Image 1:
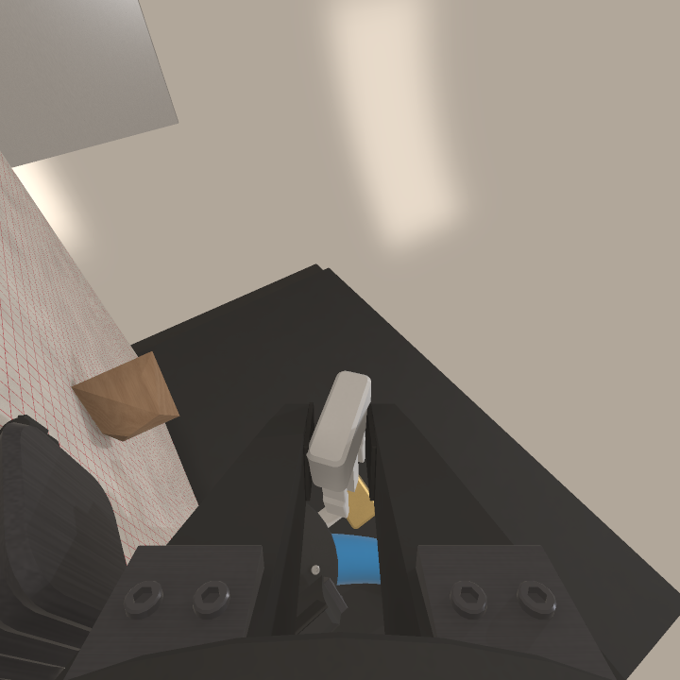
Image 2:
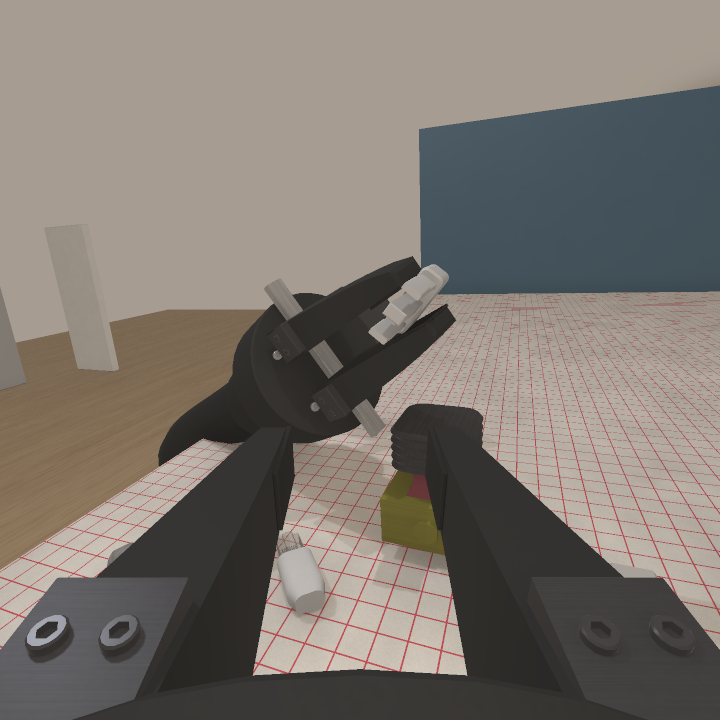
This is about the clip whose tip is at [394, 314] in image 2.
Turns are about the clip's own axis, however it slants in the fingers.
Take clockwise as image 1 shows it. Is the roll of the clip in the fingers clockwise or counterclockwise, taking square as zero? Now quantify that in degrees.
clockwise, 18 degrees
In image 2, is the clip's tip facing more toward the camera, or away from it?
toward
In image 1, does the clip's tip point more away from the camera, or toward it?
away
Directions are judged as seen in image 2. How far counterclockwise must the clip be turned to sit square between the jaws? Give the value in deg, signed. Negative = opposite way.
-18
